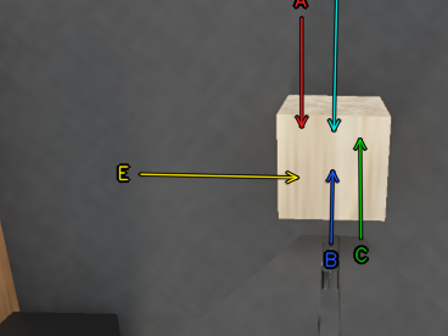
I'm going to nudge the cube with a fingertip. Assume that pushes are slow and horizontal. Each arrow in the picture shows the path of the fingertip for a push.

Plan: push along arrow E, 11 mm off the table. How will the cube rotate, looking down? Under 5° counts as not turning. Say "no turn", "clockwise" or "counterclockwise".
counterclockwise
